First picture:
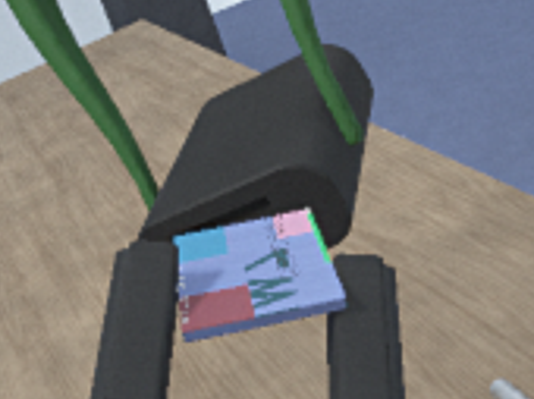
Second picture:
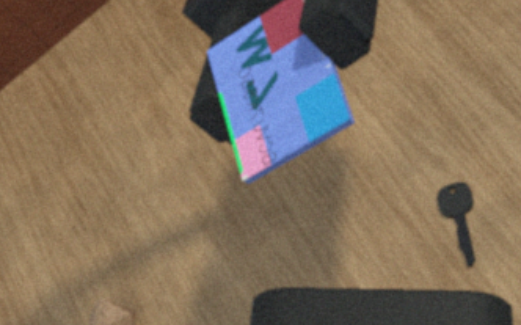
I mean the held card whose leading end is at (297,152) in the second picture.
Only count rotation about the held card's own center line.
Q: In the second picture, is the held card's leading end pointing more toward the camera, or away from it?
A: toward

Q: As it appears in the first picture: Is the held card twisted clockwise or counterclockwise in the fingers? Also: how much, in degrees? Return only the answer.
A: 14° counterclockwise

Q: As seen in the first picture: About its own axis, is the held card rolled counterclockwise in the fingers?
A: yes

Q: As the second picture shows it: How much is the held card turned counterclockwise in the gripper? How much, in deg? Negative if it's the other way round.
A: -14

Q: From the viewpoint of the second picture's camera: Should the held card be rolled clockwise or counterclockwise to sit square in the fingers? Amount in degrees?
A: 14° counterclockwise
